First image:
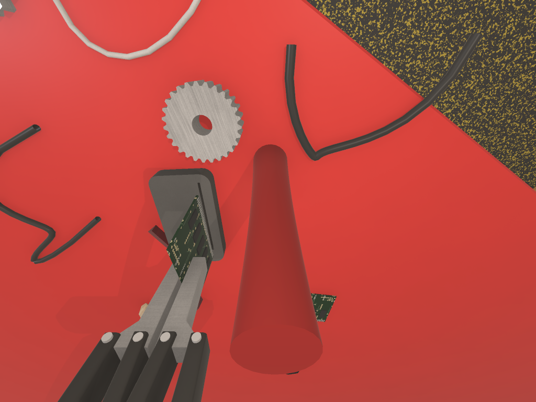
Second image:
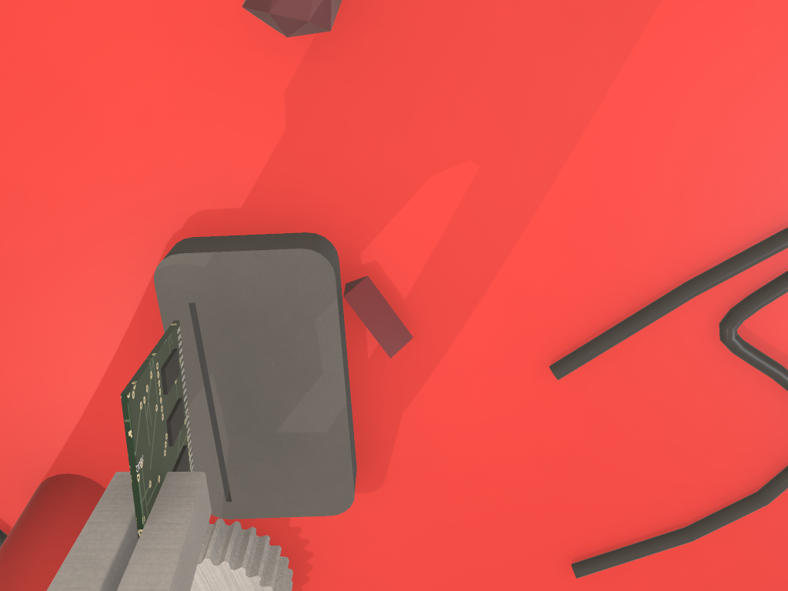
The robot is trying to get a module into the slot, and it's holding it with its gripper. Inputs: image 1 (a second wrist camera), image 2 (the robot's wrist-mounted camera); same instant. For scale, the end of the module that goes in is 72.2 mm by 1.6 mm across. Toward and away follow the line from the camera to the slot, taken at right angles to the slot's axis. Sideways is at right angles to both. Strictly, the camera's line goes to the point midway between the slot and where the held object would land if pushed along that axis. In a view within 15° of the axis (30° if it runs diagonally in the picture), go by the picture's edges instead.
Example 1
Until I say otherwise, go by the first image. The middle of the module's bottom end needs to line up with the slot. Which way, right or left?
Left

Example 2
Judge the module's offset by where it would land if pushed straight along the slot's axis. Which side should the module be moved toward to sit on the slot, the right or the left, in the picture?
left

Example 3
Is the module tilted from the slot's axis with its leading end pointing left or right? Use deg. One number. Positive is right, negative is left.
1

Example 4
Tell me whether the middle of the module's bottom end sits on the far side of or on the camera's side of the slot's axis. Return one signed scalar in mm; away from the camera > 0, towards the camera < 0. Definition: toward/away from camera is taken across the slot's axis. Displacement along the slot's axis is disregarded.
-1.7

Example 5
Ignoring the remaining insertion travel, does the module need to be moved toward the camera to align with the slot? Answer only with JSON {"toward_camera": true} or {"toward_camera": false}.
{"toward_camera": false}

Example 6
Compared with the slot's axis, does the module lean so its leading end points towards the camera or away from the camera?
Towards

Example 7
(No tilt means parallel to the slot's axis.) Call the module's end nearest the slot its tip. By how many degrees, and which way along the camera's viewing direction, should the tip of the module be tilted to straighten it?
11° away from the camera

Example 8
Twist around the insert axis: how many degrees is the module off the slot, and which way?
3°, clockwise
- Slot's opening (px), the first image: (206, 219)
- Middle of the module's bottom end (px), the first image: (206, 228)
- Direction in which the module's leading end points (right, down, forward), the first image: [0.09, -0.63, 0.77]
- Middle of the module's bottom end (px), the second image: (188, 439)
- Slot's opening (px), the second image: (211, 409)
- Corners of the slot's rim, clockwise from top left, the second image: (189, 306), (195, 306), (231, 498), (225, 499)
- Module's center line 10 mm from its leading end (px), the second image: (181, 456)
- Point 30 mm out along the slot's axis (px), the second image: (184, 472)
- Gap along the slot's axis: 14.9 mm
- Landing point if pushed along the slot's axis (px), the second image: (201, 410)
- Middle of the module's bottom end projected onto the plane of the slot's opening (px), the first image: (209, 218)
